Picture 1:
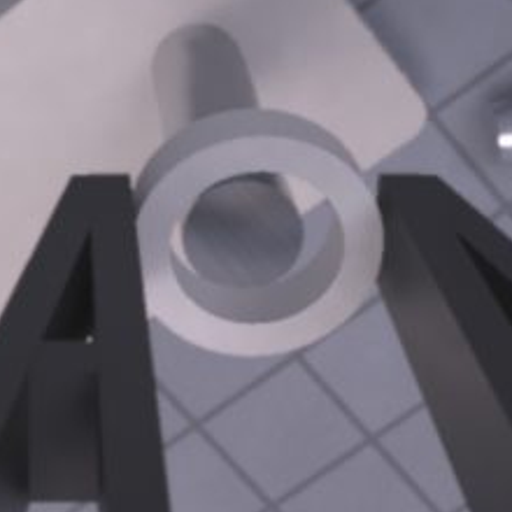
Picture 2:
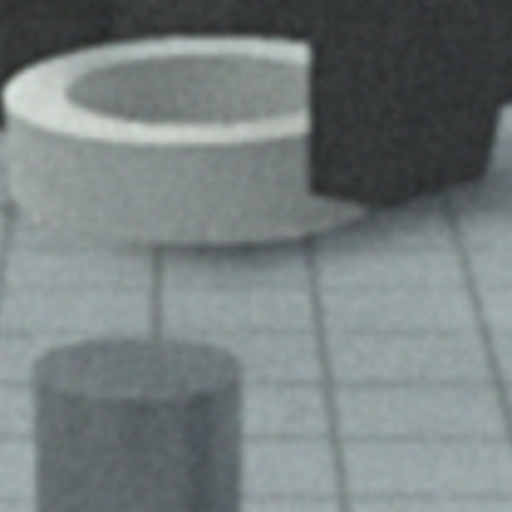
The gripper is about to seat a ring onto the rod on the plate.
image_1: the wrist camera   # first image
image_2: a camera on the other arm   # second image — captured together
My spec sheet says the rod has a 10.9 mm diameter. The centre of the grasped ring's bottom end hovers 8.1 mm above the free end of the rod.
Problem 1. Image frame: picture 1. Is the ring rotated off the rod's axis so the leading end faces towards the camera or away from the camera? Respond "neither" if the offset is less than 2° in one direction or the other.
towards
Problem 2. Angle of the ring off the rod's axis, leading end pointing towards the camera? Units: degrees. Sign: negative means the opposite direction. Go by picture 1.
3.0
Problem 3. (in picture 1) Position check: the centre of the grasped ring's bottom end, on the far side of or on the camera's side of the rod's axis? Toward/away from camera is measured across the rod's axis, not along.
camera's side
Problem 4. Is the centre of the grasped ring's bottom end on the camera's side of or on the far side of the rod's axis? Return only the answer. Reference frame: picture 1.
camera's side
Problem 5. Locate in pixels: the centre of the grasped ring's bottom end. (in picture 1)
(248, 215)
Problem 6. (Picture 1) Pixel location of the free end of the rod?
(242, 236)
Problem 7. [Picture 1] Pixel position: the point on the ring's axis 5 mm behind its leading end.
(256, 247)
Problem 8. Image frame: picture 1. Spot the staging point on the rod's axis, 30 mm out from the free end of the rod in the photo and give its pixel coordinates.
(297, 444)
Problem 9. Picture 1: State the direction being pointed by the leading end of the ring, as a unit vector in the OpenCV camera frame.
[0.00, -0.33, 0.94]
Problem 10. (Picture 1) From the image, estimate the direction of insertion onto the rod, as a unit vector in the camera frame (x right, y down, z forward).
[0.01, -0.29, 0.96]
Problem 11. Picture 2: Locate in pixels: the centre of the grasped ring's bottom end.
(202, 187)
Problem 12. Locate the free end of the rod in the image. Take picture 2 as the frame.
(137, 367)
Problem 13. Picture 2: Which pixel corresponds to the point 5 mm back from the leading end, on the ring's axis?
(199, 93)
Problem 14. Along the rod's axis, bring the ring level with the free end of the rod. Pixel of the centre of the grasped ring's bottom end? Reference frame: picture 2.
(202, 337)
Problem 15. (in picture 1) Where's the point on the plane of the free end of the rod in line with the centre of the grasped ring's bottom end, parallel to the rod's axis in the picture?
(236, 172)
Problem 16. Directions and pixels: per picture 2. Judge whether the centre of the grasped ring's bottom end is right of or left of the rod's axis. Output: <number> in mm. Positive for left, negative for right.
-3.4
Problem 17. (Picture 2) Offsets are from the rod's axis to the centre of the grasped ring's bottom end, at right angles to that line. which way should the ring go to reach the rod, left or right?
left
